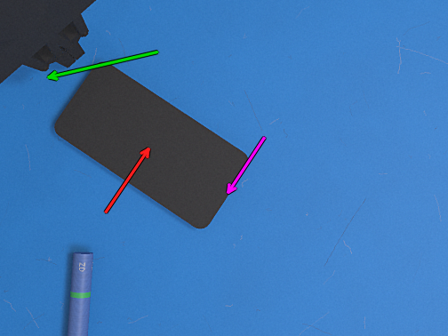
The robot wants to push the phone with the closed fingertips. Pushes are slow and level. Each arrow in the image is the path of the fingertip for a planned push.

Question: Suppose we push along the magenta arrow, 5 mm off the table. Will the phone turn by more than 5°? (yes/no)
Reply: yes

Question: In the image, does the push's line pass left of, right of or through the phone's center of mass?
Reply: Right of it

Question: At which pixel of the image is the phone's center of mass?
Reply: (151, 144)
